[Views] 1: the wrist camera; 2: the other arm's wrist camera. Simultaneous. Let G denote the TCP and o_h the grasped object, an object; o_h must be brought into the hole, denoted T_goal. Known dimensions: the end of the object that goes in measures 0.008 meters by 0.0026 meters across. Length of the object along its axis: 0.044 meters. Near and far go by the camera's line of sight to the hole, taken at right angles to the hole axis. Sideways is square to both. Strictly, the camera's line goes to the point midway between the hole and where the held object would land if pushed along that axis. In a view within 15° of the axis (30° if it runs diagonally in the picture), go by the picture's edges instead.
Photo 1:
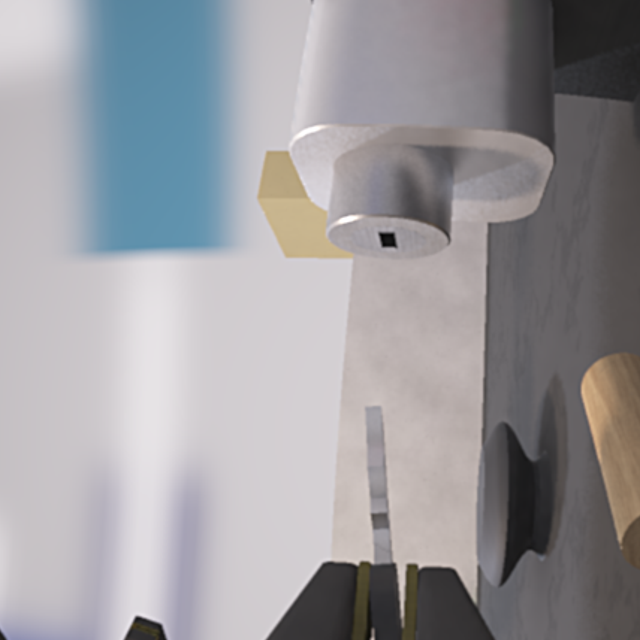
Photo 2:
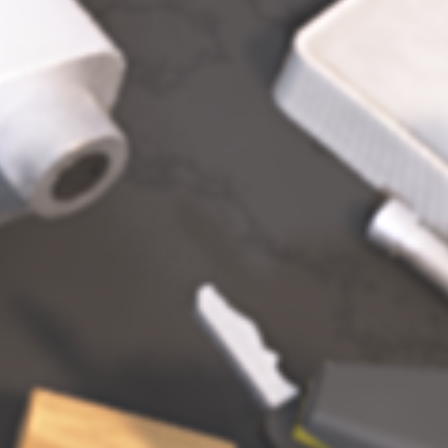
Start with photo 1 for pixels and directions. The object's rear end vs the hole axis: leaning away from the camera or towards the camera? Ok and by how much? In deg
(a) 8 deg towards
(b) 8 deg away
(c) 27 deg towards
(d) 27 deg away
a
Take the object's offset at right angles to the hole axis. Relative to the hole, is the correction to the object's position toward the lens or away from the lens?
Away from the lens
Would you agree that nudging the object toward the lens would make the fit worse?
Yes
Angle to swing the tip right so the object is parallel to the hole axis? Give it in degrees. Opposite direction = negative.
6
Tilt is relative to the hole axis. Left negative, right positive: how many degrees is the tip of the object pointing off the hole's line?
-6°
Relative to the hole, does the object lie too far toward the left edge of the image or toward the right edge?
It lies too far toward the left edge.
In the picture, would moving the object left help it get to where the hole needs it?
No
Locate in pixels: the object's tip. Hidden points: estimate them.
(373, 407)
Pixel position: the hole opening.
(388, 239)
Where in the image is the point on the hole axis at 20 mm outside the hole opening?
(381, 345)
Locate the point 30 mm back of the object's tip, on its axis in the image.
(385, 591)
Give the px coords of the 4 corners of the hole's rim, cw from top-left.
(377, 231), (394, 232), (397, 247), (381, 247)
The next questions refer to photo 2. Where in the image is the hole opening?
(80, 176)
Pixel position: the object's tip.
(201, 291)
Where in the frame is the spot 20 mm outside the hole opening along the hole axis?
(138, 254)
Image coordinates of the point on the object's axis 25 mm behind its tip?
(283, 399)
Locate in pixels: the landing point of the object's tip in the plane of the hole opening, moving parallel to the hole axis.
(108, 167)
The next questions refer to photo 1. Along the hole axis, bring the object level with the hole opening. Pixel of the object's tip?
(385, 226)
